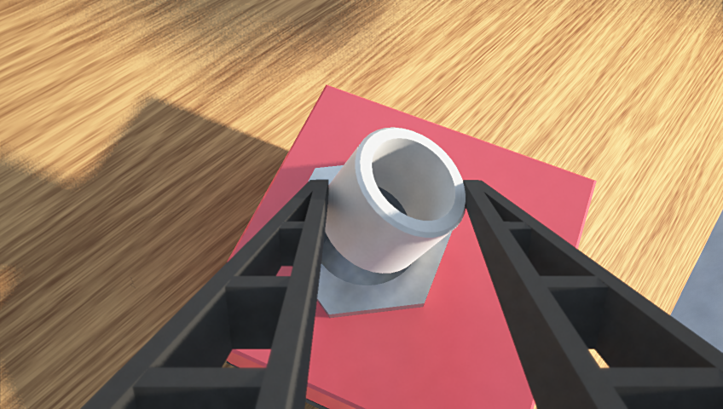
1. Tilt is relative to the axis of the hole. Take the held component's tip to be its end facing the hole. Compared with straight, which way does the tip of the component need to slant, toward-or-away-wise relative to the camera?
Away from the camera
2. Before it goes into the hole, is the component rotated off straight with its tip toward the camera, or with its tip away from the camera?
It's rotated with its tip toward the camera.
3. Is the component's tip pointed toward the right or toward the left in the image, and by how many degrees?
Toward the left, 25°
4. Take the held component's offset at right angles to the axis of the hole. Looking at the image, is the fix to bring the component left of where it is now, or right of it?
The fix is to bring it left.
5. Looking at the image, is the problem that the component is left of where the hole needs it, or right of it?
It's right of it.
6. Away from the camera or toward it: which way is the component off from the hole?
away
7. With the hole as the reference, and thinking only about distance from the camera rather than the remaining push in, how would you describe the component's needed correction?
Closer to the camera
